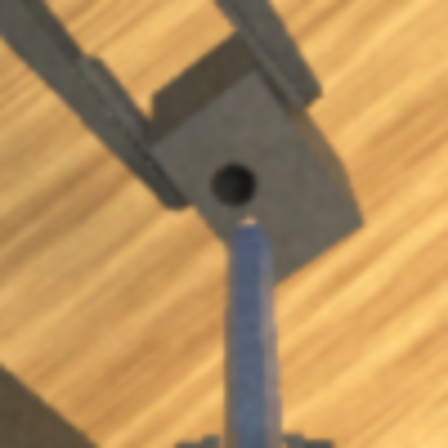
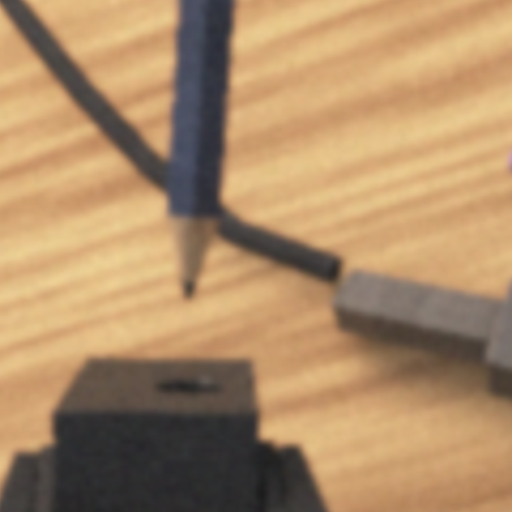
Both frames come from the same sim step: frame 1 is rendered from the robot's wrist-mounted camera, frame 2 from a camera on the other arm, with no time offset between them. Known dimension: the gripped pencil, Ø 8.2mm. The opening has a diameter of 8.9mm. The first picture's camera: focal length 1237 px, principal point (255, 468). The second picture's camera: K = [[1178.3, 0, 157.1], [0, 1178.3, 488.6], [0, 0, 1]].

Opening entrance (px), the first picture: (233, 186)
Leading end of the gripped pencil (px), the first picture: (247, 218)
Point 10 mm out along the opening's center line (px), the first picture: (235, 205)
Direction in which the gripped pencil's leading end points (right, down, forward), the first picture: [-0.02, -0.57, 0.82]
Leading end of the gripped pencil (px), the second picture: (187, 300)
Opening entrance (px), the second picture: (189, 386)
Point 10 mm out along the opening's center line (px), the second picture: (190, 309)
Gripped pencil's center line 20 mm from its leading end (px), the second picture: (198, 142)
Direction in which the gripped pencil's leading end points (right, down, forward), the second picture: [-0.06, 0.96, 0.27]
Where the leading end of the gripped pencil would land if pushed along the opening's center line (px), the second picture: (187, 381)
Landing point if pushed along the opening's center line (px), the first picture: (244, 197)

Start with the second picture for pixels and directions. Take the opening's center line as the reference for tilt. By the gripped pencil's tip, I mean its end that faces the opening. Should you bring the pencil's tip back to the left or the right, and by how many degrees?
The right, 3.2°

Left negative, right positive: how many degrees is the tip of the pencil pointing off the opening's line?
-3.2°

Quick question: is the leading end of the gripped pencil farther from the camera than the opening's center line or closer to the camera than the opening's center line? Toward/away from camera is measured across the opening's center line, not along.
Farther

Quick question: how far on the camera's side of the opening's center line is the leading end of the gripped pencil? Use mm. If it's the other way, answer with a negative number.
-3.1
